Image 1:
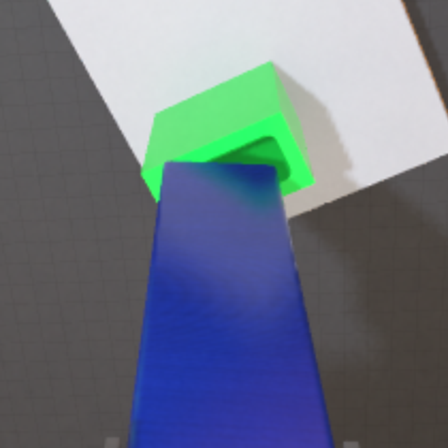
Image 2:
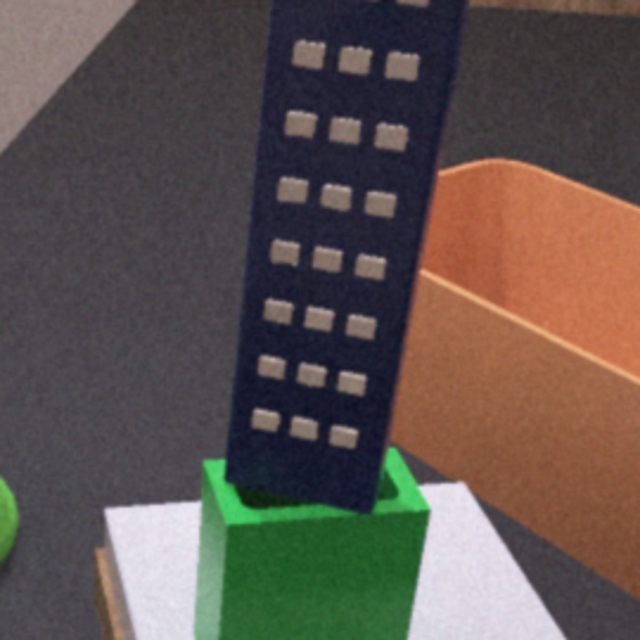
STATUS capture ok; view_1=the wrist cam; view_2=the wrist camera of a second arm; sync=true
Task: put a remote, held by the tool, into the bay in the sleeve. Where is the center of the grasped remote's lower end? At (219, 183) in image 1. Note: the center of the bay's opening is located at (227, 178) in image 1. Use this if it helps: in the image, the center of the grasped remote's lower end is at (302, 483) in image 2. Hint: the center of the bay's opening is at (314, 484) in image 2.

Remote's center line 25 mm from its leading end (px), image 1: (220, 225)
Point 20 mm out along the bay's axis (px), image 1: (228, 211)
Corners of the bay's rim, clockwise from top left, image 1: (161, 180), (272, 131), (294, 176), (185, 222)
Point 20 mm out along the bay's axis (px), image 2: (324, 402)
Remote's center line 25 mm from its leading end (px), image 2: (316, 378)
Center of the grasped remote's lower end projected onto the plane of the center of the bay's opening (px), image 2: (301, 486)
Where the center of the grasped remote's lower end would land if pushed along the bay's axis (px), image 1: (219, 182)

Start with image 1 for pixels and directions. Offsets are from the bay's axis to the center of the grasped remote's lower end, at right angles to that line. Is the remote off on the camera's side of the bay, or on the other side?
the other side

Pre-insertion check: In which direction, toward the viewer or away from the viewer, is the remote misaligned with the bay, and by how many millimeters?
Away from the viewer, 1.3 mm

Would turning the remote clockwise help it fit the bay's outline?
No.

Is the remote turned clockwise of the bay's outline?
Yes.

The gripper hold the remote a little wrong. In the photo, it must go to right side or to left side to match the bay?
Right side

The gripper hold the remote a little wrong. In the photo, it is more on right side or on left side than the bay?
Left side

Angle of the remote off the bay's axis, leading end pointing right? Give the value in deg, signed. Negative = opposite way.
-1

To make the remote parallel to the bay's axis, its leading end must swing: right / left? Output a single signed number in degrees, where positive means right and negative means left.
1

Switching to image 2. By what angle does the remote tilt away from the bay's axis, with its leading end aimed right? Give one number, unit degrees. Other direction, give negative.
-1
